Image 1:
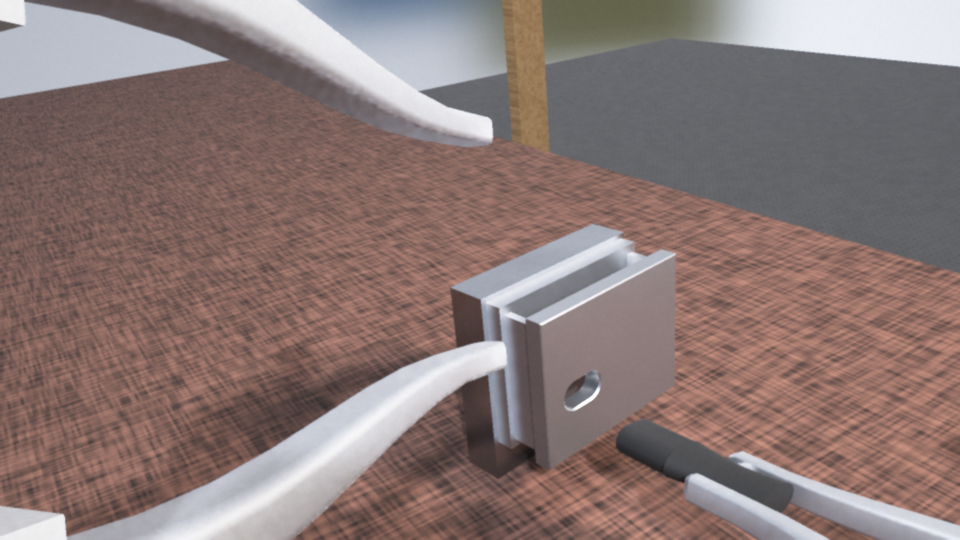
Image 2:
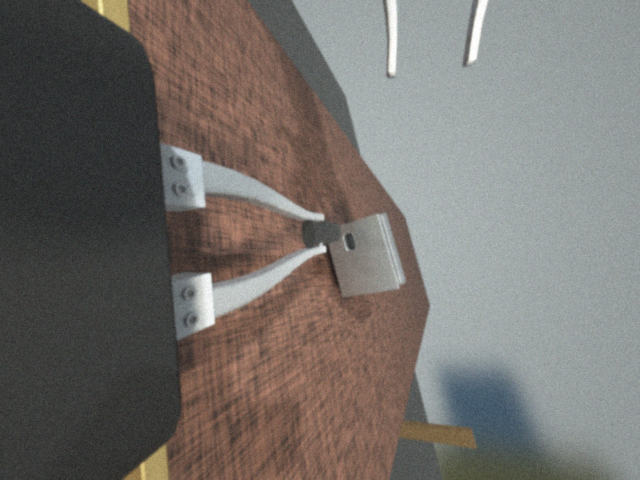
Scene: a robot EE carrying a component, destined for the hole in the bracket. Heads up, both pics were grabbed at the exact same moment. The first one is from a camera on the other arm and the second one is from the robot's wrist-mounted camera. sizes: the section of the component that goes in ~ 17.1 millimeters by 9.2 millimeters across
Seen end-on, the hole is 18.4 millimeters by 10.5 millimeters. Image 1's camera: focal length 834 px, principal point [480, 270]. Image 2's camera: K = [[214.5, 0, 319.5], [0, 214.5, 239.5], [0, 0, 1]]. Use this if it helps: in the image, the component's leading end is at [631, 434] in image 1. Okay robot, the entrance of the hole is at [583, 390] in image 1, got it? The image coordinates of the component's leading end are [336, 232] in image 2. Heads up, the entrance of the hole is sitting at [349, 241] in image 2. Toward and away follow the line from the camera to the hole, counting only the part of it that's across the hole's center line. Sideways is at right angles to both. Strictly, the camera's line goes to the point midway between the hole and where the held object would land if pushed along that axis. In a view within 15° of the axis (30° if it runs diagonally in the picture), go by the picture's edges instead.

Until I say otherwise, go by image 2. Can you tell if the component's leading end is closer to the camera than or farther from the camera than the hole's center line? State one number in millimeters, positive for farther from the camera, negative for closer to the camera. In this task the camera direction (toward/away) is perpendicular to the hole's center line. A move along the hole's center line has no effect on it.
0.9
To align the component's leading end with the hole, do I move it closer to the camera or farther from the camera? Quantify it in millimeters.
closer, 0.9 mm
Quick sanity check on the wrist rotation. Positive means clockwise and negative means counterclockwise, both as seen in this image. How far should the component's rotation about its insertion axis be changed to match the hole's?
-13°
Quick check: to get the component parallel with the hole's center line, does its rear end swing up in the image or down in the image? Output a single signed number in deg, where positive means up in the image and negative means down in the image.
0
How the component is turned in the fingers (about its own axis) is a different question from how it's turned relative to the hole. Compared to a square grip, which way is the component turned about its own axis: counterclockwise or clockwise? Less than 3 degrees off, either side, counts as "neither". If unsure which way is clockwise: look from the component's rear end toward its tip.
neither
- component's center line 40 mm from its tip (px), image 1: [744, 488]
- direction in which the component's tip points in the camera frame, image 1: [-0.67, -0.24, 0.70]
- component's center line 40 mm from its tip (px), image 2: [314, 233]
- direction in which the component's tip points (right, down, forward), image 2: [0.45, -0.06, 0.89]
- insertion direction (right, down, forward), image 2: [0.45, -0.06, 0.89]
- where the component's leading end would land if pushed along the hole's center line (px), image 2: [347, 231]
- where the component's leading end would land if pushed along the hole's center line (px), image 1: [562, 401]
